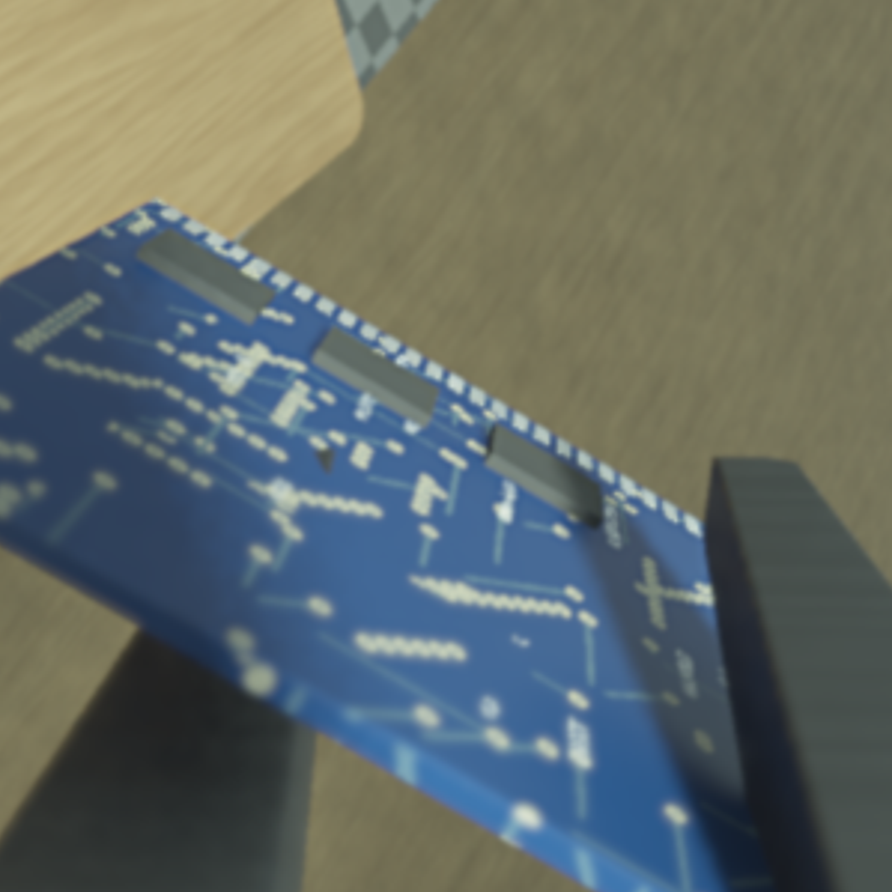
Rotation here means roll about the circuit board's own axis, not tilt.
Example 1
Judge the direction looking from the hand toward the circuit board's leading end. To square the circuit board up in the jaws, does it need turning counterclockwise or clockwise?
Counterclockwise

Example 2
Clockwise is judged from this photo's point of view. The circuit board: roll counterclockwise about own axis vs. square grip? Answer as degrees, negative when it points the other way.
-30

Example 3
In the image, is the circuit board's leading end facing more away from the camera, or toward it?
Away

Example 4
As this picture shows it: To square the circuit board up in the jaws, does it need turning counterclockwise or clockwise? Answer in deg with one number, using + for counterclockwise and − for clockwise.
30
